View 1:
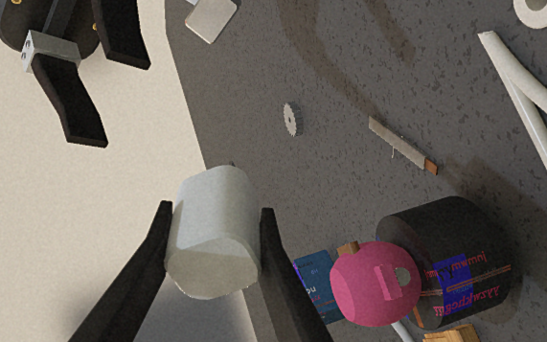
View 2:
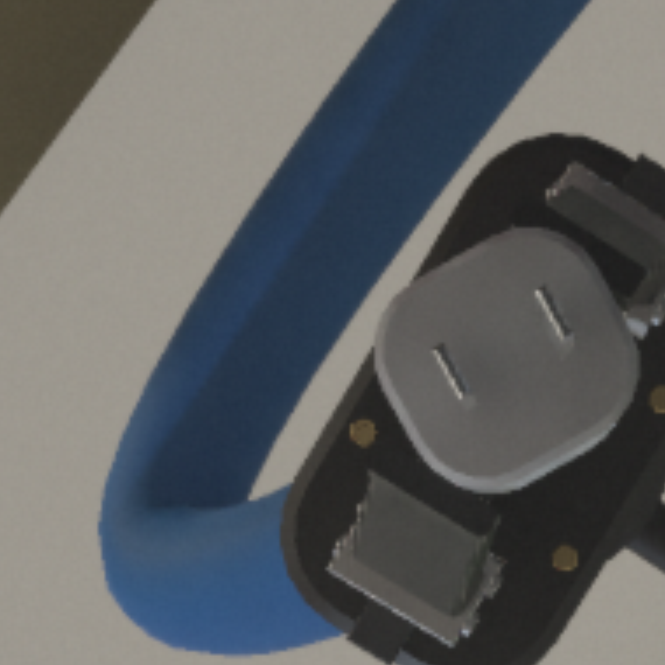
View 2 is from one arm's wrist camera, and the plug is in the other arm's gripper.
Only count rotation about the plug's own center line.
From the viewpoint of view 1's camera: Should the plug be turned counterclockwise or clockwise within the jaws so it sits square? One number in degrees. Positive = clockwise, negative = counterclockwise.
29
